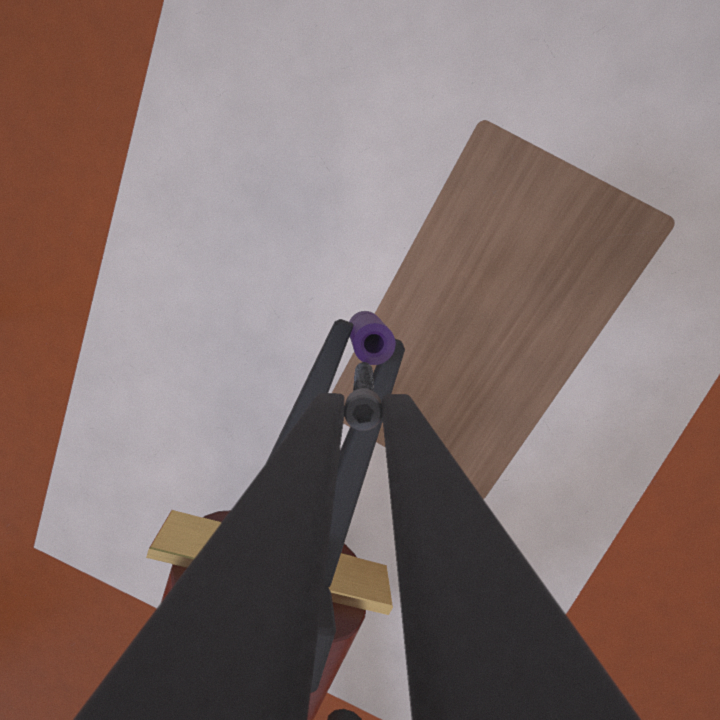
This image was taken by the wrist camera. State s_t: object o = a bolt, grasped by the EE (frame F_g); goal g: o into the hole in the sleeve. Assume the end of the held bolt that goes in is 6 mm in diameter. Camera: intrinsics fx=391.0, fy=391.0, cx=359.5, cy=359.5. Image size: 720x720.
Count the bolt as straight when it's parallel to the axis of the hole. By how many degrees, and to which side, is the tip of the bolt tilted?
5° to the right

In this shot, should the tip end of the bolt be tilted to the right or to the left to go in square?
It should be tilted to the left.

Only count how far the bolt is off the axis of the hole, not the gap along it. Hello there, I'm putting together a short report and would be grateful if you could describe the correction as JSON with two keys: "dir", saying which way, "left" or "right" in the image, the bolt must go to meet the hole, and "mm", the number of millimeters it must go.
{"dir": "right", "mm": 4.0}

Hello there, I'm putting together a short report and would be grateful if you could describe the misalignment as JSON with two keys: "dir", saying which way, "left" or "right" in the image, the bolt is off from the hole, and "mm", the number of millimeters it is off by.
{"dir": "left", "mm": 4.0}

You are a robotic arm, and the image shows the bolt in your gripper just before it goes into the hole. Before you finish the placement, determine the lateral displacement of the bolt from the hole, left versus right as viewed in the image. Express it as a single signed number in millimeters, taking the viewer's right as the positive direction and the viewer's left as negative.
-4.0 mm

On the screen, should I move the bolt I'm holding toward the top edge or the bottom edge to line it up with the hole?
top

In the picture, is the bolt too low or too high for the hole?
It's too low in the picture.

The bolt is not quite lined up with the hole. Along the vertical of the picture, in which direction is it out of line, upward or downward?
Downward
